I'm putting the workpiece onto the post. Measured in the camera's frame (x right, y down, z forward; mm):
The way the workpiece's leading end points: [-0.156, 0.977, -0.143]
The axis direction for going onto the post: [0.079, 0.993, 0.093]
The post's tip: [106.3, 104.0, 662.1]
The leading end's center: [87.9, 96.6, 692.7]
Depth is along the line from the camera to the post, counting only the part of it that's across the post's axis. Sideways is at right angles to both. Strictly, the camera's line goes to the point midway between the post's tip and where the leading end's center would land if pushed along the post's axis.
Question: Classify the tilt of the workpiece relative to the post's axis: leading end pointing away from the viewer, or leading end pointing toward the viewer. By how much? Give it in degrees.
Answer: 15° toward
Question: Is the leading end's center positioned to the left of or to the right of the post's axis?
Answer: Left
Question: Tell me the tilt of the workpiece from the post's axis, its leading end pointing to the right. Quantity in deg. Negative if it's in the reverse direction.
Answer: -12
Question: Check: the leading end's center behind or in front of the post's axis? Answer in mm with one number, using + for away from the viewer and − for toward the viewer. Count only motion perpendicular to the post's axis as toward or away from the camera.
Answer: 28.7
